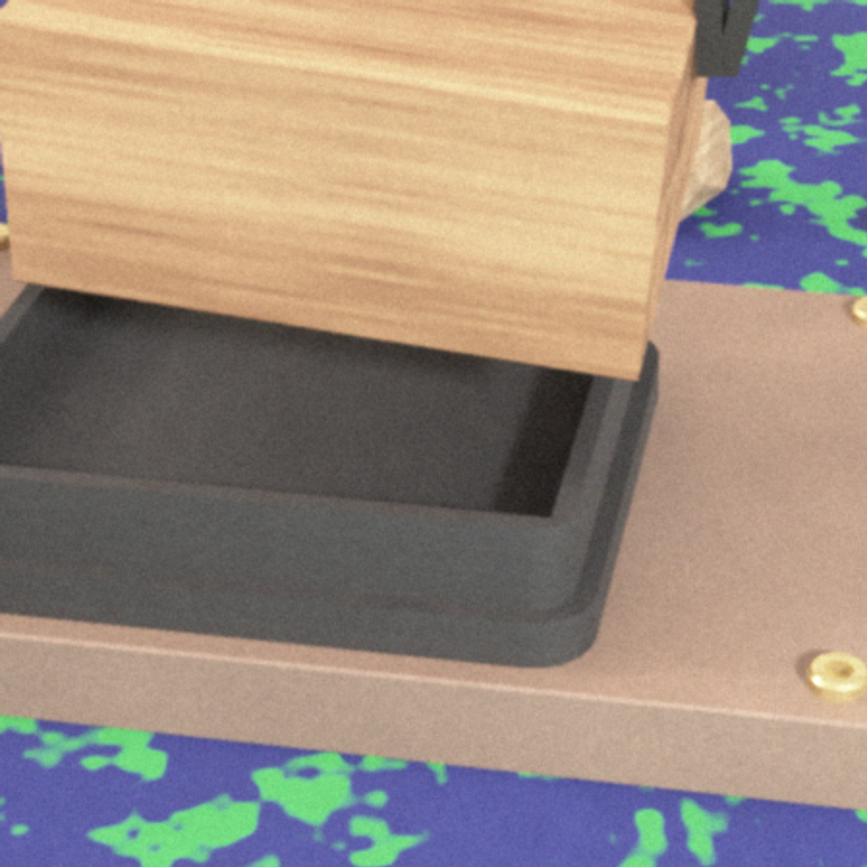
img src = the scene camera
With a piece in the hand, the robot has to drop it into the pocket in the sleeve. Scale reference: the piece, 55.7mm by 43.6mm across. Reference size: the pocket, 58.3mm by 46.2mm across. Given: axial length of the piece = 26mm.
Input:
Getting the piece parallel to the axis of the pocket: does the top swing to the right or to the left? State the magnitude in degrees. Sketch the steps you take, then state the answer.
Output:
Leading end at (380, 208)
20 mm back along its center line: (386, 16)
If it were straight, that would be at (372, 7)
The difference has a component of 13.0 px to the right
At about 11.19 px/mm, that's 13.0 / 11.19 = 1.2 mm
Its top leans asin(1.2 / 20) = 3° that way, so its leading end points to the left
Answer: 3° left
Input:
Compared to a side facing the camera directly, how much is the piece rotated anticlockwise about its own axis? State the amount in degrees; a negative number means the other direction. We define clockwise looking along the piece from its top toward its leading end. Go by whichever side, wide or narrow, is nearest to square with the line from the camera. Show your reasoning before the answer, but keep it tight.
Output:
Across its leading end, its midline runs from (101, 164) to (665, 253)
Square to the camera, that would run from (87, 197) to (666, 220)
So it's rolled about 13° clockwise
Answer: -13
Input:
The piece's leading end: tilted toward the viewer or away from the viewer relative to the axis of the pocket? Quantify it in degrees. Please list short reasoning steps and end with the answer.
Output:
Leading end at (380, 208)
20 mm back along its center line: (386, 16)
If it were straight, that would be at (372, 7)
The difference has a component of 8.0 px toward the viewer
At about 4.13 px/mm, that's 8.0 / 4.13 = 1.9 mm
Its top leans asin(1.9 / 20) = 5° that way, so its leading end points away from the viewer
Answer: 5° away
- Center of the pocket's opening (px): (295, 359)
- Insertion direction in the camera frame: [-0.02, 0.84, 0.54]
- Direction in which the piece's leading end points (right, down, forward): [-0.08, 0.79, 0.61]
